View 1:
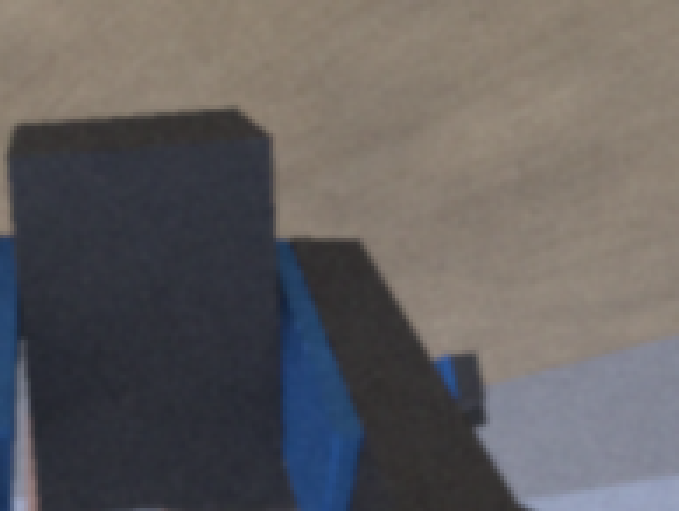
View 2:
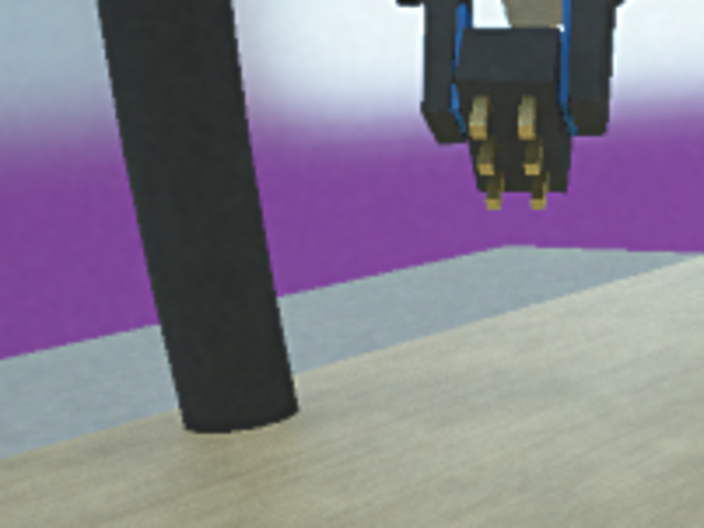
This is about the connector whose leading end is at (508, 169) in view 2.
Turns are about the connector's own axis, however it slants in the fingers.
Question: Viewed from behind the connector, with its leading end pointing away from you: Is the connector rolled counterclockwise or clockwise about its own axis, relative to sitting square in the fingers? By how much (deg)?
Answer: 6° counterclockwise
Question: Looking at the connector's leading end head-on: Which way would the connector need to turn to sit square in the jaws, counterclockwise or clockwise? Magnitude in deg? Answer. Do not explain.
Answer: 6° counterclockwise
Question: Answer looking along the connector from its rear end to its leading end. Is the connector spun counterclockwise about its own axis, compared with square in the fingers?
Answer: yes
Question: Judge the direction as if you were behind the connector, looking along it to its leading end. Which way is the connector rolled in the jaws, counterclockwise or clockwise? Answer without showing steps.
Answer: counterclockwise
